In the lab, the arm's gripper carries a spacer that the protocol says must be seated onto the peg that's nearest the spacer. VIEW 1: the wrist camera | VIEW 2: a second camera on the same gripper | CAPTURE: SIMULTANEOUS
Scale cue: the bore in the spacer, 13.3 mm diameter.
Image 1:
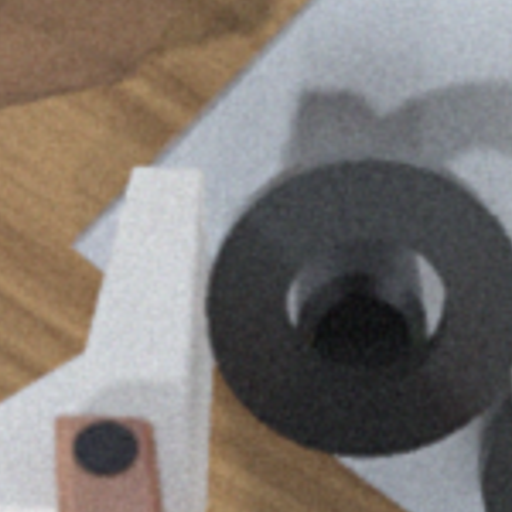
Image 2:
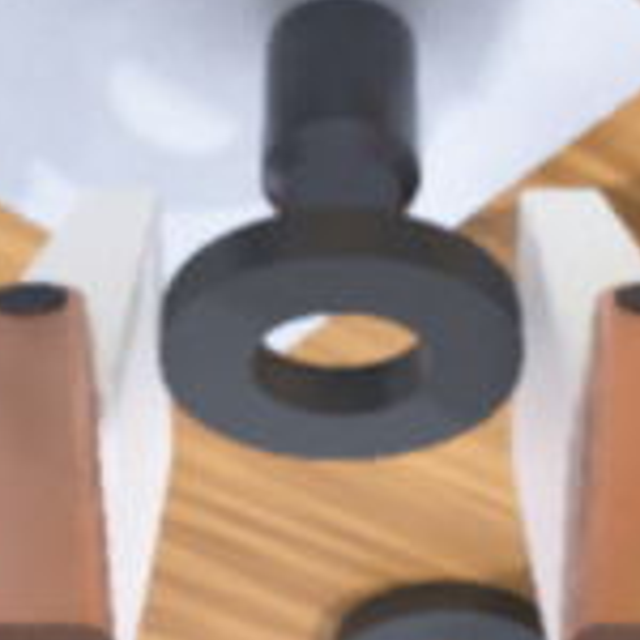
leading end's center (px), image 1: (365, 297)
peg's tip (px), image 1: (362, 339)
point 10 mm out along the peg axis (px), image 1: (366, 389)
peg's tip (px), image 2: (340, 195)
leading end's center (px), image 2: (340, 315)
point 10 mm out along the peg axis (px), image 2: (340, 295)
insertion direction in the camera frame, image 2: [0.00, -0.74, 0.68]
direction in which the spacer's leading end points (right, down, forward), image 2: [-0.01, -0.81, 0.58]
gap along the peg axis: 5.7 mm
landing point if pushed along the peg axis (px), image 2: (340, 260)
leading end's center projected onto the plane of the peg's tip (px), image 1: (363, 270)
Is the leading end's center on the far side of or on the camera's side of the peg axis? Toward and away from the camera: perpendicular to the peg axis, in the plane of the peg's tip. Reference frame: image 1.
camera's side
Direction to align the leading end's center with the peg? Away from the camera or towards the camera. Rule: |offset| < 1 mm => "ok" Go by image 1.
away
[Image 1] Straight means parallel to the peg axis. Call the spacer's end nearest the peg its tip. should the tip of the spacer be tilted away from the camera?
no
